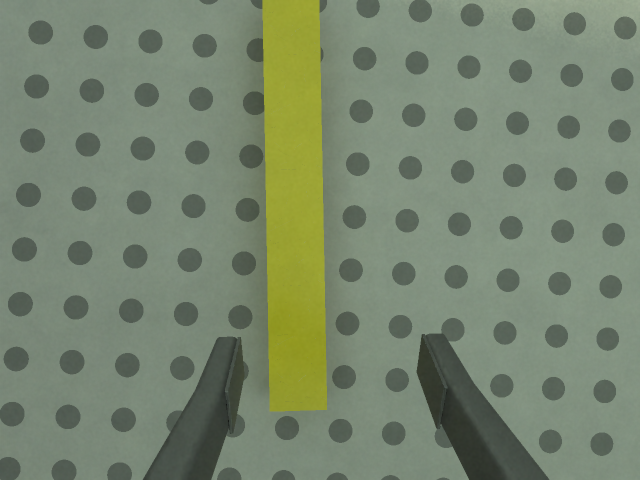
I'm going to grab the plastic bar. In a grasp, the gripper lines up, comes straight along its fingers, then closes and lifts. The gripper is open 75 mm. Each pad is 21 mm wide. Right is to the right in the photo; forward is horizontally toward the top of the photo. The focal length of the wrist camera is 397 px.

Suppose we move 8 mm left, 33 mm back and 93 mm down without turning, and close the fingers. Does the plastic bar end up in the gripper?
Yes.

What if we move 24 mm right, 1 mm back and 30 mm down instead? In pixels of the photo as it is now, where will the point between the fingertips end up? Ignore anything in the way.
[376, 341]

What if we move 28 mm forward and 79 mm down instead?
[323, 275]

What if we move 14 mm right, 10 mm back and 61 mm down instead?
[349, 343]
